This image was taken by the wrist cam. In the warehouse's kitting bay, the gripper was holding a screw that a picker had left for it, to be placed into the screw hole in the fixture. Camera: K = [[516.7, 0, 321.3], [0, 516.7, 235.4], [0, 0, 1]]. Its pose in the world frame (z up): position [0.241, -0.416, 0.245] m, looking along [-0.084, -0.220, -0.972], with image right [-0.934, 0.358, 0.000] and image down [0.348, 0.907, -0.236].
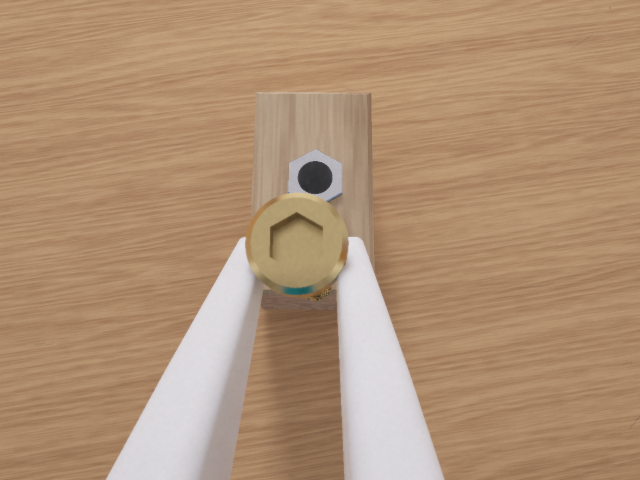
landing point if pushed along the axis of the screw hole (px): (315, 290)
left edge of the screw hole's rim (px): (297, 177)
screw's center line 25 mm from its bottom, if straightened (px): (313, 269)
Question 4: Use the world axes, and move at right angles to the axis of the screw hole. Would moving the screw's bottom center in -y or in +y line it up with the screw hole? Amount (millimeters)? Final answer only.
40.5 mm -y
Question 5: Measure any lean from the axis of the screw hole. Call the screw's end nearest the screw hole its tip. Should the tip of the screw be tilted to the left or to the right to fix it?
The tip should be tilted to the left.
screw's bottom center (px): (314, 282)
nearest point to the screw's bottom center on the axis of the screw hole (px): (314, 157)
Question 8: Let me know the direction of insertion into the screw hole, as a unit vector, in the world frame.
[0.00, 0.00, -1.00]
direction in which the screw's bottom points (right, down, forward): [0.03, 0.18, 0.98]
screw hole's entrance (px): (315, 177)
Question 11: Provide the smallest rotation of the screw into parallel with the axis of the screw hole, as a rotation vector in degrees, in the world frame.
[2, -3, 0]
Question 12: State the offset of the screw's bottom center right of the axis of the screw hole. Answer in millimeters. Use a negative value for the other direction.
0.1
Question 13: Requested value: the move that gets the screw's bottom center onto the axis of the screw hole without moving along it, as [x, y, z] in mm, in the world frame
[-15.4, -40.5, 0.0]
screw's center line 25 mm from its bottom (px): (310, 274)
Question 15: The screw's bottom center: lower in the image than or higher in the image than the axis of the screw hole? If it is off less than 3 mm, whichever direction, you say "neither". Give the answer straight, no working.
lower
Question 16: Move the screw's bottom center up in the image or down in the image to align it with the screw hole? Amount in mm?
43.3 mm up
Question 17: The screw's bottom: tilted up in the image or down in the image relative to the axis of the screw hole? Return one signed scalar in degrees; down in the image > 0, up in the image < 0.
-3
